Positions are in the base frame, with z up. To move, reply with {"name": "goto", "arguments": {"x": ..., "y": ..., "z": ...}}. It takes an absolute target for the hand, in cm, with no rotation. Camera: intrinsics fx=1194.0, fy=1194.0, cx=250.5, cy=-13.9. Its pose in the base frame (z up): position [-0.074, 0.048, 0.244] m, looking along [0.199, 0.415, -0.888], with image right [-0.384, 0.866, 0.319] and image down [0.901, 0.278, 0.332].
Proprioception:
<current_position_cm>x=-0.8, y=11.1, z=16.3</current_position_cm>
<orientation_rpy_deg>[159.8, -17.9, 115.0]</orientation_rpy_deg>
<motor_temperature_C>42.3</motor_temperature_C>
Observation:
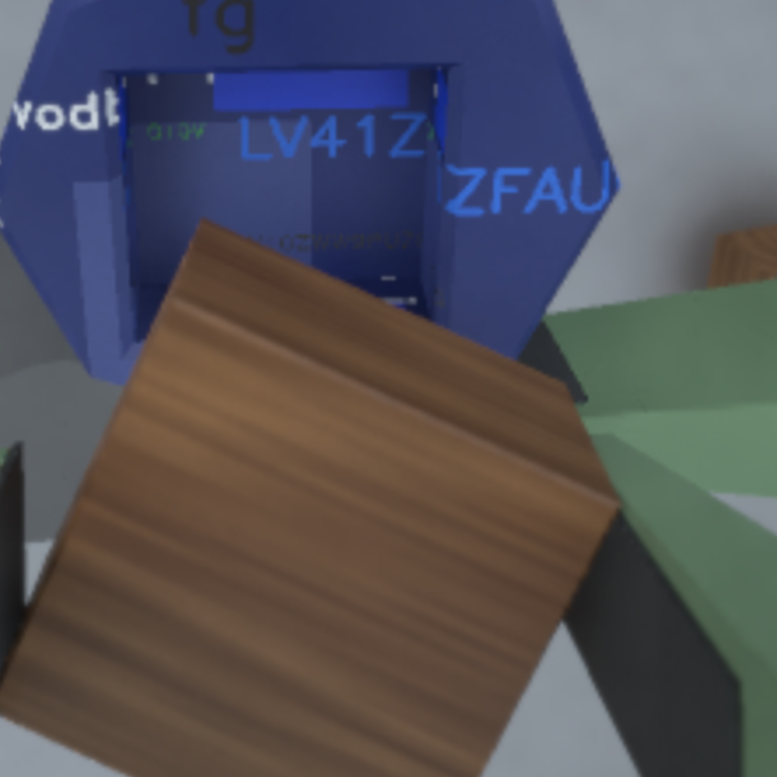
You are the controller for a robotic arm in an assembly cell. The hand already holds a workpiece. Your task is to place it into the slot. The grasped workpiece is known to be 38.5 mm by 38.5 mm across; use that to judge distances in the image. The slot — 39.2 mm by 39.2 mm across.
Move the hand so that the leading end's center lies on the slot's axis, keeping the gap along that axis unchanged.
{"name": "goto", "arguments": {"x": -1.4, "y": 10.8, "z": 16.3}}

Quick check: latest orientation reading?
[159.8, -17.9, 115.0]
